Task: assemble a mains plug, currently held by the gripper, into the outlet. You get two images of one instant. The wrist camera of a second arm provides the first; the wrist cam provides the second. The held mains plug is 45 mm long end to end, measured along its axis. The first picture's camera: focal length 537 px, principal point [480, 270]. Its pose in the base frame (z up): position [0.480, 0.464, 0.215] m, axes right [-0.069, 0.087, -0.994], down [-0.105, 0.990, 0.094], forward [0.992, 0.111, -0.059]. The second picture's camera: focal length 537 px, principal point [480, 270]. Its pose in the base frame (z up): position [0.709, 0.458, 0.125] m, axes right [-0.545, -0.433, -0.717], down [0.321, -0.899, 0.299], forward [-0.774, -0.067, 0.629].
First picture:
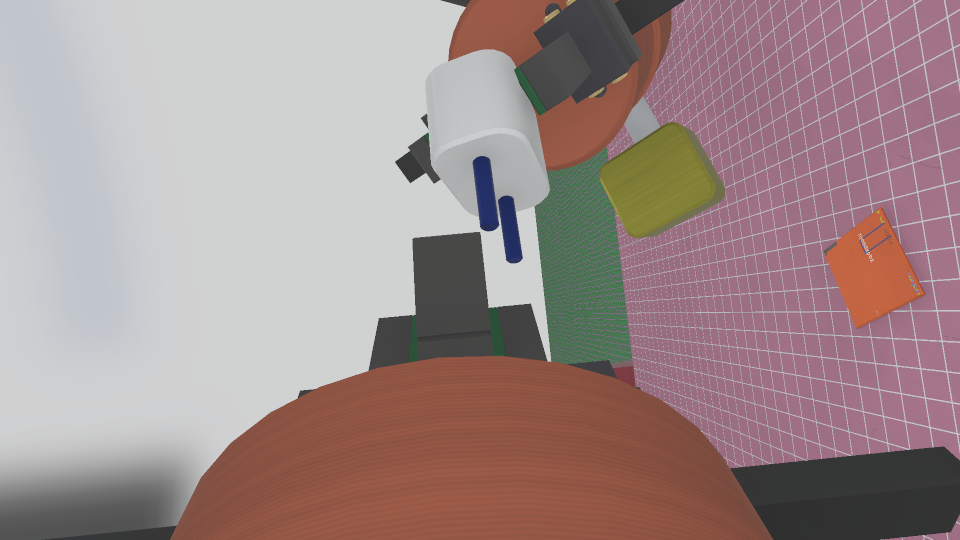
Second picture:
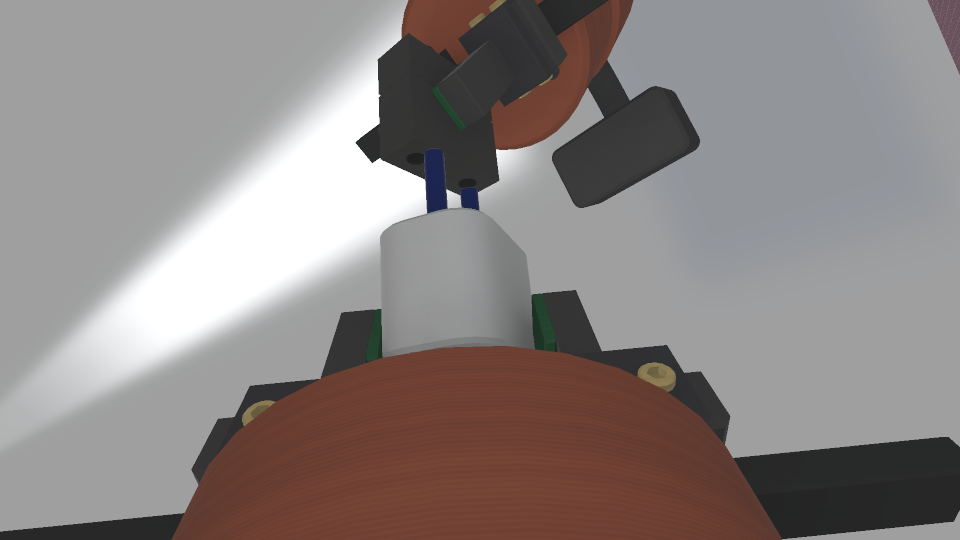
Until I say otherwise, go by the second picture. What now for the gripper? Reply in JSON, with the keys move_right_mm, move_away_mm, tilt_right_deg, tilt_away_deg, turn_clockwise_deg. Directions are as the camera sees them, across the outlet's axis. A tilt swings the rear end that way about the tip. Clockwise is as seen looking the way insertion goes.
{"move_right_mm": -2.3, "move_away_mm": 15.7, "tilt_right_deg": 0, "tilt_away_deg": 0, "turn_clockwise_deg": -19}
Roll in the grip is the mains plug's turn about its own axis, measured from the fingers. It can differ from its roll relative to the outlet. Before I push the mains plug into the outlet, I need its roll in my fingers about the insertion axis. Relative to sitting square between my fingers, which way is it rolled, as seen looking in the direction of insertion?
Counterclockwise
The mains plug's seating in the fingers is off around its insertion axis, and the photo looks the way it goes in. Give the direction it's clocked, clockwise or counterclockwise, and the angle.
counterclockwise, 21°
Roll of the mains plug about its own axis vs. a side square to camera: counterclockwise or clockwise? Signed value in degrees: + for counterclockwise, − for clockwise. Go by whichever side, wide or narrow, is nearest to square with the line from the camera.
23
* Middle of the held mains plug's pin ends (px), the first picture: [503, 245]
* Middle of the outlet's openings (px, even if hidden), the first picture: [452, 270]
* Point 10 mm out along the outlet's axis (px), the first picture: [448, 230]
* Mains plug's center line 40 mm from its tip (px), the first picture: [485, 116]
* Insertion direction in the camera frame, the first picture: [0.09, 0.90, -0.43]
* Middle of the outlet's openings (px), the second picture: [443, 171]
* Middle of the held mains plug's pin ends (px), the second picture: [452, 172]
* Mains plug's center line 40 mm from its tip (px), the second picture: [465, 339]
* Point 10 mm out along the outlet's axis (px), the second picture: [445, 204]
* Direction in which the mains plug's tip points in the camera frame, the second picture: [-0.08, -0.93, 0.36]
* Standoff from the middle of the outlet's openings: 10.2 mm
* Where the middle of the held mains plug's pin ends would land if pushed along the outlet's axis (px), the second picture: [449, 136]
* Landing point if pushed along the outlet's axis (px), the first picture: [508, 283]
